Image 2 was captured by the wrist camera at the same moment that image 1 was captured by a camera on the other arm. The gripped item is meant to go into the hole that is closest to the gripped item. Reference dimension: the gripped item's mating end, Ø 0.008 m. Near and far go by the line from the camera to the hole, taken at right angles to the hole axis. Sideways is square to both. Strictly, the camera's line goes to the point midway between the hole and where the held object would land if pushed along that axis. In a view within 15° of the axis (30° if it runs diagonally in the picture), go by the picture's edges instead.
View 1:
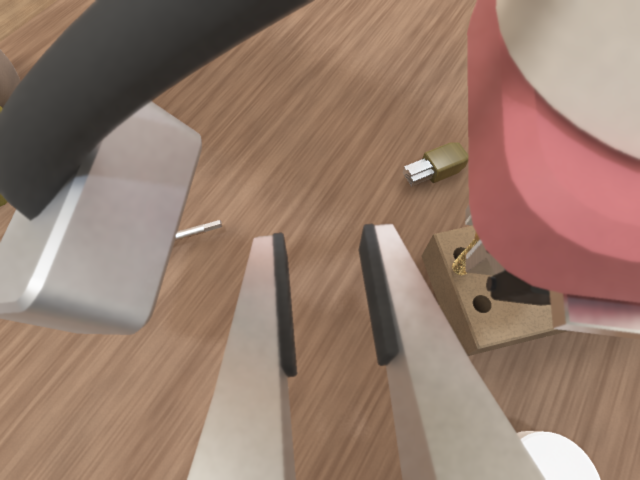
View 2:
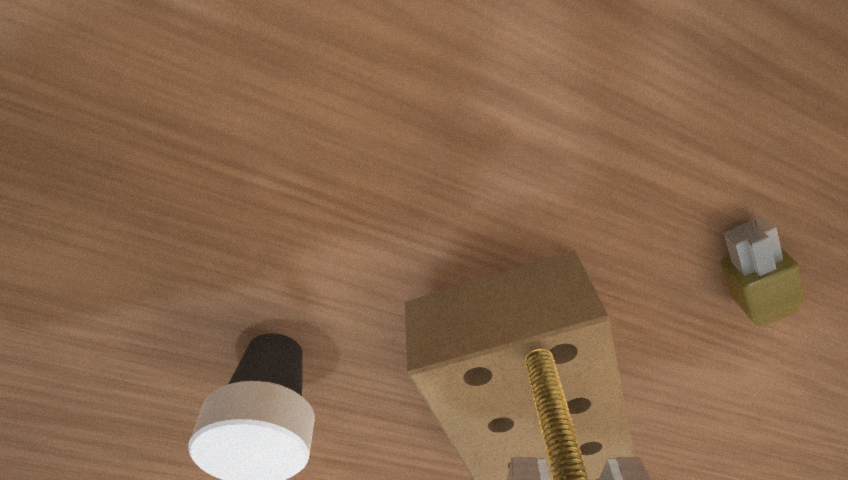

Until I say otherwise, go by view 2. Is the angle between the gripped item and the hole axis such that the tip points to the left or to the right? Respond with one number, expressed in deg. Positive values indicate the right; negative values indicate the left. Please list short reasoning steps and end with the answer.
Tip at [538, 356]
30 mm back along its center line: [565, 459]
If it were straight, that would be at [571, 459]
The difference has a component of 5.6 px to the left
At about 4.39 px/mm, that's 5.6 / 4.39 = 1.3 mm
Its tail end leans asin(1.3 / 30) = 2° that way, so its tip points to the right
Final answer: 2

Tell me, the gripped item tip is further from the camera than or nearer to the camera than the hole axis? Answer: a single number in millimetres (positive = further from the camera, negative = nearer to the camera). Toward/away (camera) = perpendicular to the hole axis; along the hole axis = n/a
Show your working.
View 2: tip at [538, 356], hole at [562, 353]
View 1: tip at [460, 267], hole at [462, 255]
Let g be the gap along the axis, d the offset away from view 2's camera, and s the offset to the right in view 2
s ≈ -6.6 mm
In view 2 it looks -1.1 mm out along the axis: 0.79 g + 0.61 d + 0.02 s = -1.1
In view 1 it looks 2.9 mm across the axis (right is positive): 0.57 d - 0.82 s = 2.9
Solving: g = 2.2 mm, d = -4.4 mm
Final answer: -4.4

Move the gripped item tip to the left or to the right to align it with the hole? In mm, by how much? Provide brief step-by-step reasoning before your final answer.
Tip at [538, 356], hole at [562, 353]
Gap along the axis ≈ 2.2 mm
Pushed straight in, it lands at [536, 350]
Its miss has a component of 23.4 px to the left
Scale that way ≈ 3.54 px/mm
Offset = 23.4 / 3.54 = 6.6 mm
Final answer: Right, 6.6 mm
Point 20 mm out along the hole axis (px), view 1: [475, 238]
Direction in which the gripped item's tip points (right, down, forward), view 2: [0.00, -0.59, 0.81]
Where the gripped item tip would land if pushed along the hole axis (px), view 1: [458, 269]
